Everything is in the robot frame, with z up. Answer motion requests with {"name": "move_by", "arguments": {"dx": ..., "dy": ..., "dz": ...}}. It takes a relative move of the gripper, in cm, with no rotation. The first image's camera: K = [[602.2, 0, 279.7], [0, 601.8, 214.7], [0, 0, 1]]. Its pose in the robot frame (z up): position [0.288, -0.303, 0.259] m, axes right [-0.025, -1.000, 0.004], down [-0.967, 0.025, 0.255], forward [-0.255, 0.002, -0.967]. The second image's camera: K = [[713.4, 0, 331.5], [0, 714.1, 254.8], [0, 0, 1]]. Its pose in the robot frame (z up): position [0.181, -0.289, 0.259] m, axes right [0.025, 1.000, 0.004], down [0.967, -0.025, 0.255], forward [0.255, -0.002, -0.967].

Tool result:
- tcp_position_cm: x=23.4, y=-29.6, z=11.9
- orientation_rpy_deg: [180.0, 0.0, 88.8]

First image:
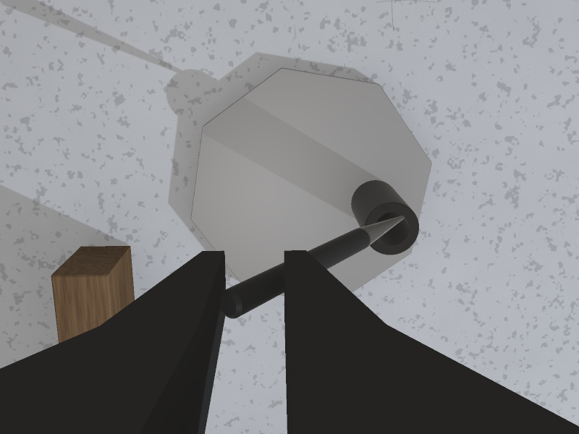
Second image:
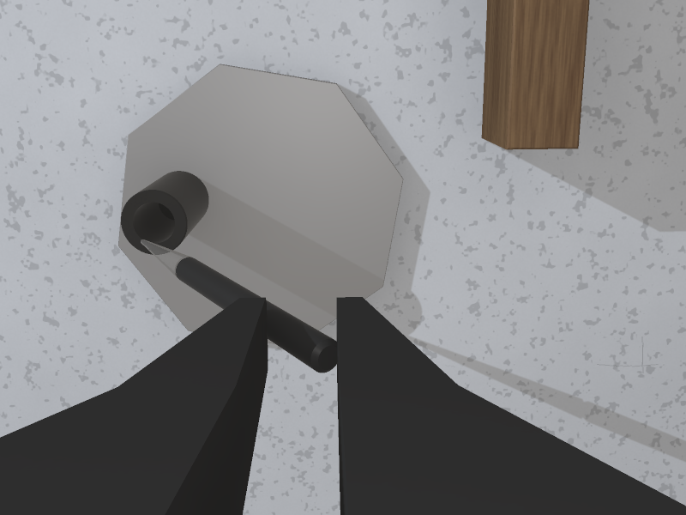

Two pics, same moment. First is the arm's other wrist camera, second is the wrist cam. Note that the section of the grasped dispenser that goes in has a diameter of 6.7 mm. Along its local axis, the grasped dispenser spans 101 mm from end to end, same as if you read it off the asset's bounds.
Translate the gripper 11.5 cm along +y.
{"name": "move_by", "arguments": {"dx": 0.0, "dy": 11.5, "dz": 0.0}}

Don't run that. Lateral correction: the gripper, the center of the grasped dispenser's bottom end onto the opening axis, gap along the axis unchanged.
{"name": "move_by", "arguments": {"dx": -0.5, "dy": 0.3, "dz": 0.0}}
